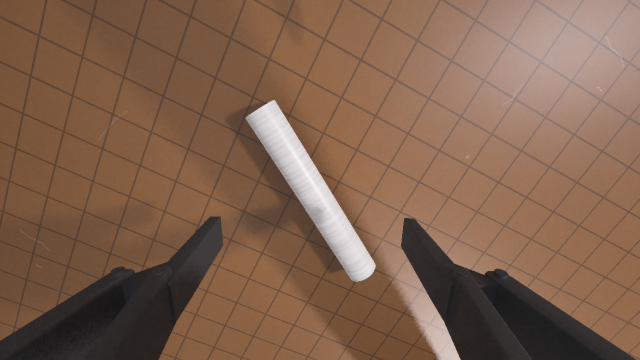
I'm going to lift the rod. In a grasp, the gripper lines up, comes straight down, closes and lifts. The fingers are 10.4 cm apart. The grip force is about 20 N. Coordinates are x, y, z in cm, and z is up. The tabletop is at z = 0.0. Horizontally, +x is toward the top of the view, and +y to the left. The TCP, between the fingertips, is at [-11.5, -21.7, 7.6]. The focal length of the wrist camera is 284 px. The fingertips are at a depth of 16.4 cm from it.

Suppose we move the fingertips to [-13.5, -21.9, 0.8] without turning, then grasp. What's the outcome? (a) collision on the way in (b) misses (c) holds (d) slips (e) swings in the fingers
c
